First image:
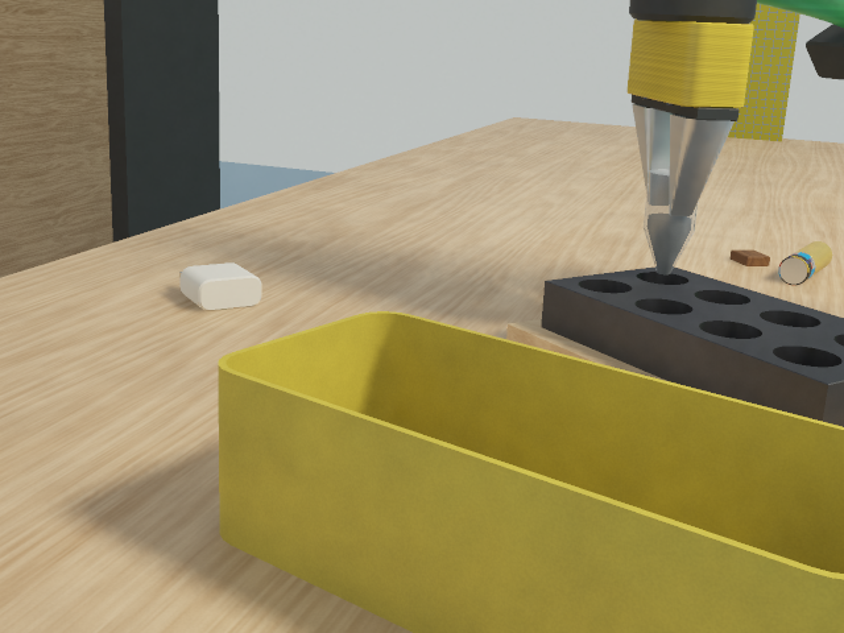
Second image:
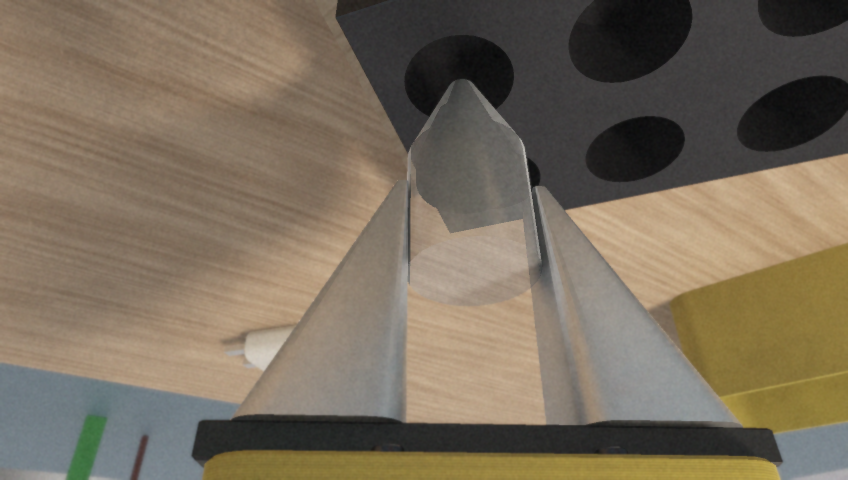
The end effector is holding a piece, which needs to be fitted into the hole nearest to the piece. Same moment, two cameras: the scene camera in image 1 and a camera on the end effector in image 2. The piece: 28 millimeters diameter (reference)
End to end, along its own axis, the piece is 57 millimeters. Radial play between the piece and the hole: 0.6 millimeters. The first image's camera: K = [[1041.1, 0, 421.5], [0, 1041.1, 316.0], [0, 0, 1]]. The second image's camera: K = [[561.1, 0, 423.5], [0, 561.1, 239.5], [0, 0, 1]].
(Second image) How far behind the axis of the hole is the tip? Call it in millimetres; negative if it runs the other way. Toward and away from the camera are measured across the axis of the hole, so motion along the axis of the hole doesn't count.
0.1

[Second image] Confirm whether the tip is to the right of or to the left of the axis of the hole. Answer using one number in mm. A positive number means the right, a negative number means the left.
0.5

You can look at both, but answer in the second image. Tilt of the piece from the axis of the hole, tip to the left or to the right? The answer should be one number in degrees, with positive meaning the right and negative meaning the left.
0
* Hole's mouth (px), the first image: (662, 278)
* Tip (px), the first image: (663, 273)
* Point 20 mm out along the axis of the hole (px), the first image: (666, 243)
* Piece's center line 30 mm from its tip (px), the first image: (669, 220)
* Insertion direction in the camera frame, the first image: [-0.05, 0.96, 0.28]
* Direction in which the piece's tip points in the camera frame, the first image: [-0.05, 0.96, 0.28]
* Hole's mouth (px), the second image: (458, 82)
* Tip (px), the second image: (461, 89)
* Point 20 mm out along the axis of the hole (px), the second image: (462, 136)
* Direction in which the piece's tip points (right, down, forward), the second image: [-0.01, -0.83, 0.56]
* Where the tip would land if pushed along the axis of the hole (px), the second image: (460, 82)
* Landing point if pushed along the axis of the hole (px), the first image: (662, 278)
